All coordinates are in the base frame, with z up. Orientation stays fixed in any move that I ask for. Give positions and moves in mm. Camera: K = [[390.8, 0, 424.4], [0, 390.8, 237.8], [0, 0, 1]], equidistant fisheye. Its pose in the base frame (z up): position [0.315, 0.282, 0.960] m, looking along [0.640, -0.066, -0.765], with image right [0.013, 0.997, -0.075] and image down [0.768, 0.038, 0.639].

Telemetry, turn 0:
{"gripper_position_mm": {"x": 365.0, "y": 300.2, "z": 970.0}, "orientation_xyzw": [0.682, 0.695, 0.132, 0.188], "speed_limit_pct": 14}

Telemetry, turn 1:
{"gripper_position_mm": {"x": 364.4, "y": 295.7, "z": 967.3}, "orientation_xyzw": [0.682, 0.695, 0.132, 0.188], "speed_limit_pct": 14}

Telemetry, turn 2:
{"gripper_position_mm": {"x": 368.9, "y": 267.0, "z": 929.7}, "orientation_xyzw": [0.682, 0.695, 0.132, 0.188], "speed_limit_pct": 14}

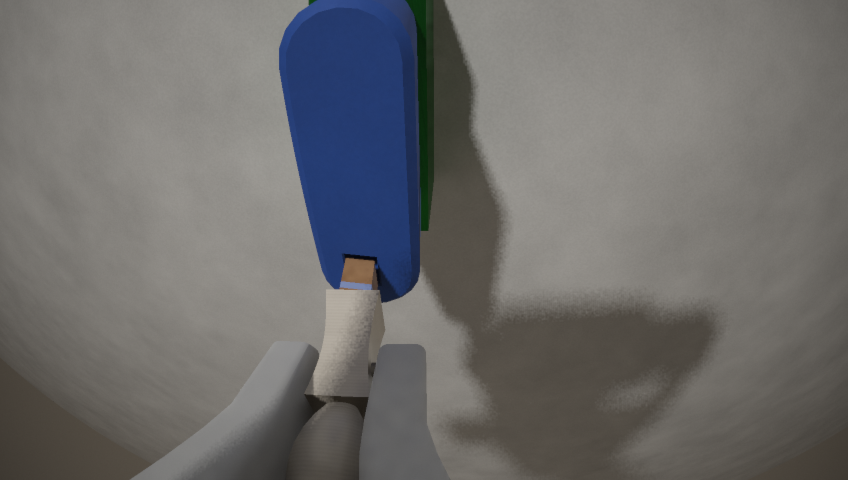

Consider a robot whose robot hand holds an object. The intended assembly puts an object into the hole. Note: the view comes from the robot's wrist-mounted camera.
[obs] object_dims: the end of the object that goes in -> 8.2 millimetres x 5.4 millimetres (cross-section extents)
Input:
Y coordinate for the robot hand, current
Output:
267.0 mm
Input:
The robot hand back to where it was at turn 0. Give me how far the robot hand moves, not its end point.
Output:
{"x": -3.9, "y": 33.2, "z": 40.3}
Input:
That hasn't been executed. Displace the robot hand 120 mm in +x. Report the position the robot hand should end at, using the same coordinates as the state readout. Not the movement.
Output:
{"x": 488.9, "y": 267.0, "z": 929.7}
